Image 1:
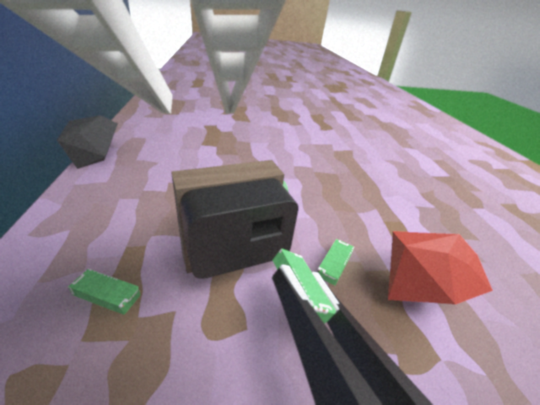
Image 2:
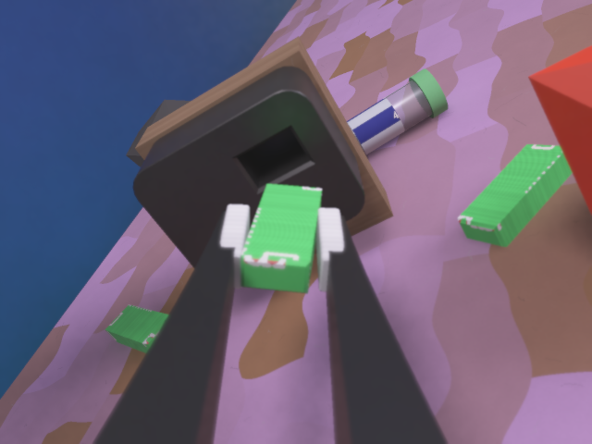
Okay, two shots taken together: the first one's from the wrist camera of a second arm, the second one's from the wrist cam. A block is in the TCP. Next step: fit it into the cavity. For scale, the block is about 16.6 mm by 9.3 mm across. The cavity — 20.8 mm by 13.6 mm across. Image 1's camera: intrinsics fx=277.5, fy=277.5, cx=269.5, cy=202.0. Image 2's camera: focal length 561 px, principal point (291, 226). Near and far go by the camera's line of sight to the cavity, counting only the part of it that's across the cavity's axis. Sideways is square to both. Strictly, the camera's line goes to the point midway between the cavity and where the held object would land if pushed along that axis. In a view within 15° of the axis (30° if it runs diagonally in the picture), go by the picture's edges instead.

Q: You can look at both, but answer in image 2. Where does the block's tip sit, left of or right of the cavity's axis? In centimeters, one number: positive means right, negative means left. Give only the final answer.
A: 0.69

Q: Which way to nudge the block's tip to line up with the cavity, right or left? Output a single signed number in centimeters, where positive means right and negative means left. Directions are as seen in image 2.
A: -0.69

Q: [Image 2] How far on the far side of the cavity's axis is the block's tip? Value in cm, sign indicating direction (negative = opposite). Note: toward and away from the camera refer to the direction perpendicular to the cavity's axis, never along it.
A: 0.29

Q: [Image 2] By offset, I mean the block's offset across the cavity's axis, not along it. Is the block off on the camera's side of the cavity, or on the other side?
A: the other side

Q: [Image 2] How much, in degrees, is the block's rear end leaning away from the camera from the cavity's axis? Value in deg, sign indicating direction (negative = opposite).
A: -2

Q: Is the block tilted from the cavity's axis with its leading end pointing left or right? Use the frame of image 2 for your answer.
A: Right

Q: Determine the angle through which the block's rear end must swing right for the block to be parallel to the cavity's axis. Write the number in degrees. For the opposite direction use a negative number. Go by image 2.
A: 7

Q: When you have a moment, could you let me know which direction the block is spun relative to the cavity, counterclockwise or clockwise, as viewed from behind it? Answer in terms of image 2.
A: Clockwise

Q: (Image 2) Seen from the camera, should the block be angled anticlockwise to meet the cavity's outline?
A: Yes

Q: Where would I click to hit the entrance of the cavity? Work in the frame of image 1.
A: (267, 228)

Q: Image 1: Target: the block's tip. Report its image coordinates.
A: (286, 257)

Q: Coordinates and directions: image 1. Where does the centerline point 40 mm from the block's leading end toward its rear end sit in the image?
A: (317, 311)

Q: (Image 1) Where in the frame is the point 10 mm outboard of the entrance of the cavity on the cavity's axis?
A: (273, 239)

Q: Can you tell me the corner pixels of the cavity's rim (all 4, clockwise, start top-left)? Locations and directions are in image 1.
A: (253, 223), (283, 217), (281, 233), (251, 239)

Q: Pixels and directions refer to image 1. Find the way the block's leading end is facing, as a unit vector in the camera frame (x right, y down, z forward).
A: [-0.33, -0.51, 0.80]

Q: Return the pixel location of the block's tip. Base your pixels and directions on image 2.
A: (294, 198)

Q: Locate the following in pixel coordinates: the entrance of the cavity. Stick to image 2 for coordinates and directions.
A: (273, 160)

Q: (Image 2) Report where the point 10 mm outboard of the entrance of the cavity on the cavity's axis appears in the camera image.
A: (272, 173)

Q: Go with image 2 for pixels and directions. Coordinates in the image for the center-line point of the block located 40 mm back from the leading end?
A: (276, 269)

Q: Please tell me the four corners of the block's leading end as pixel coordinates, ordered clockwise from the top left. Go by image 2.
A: (270, 185), (318, 189), (316, 211), (270, 207)

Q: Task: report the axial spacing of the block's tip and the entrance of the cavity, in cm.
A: 2.10 cm

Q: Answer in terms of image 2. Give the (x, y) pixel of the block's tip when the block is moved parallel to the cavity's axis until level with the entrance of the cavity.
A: (293, 169)

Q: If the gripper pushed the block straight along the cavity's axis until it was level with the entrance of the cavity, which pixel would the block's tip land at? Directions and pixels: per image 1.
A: (272, 234)

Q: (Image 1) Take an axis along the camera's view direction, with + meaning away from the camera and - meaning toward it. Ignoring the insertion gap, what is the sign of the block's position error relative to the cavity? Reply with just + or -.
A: +

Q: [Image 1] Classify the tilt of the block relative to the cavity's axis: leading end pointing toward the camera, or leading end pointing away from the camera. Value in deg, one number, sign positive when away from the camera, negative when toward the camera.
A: 7

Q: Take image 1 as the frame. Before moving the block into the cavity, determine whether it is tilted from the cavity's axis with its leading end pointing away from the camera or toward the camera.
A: Away
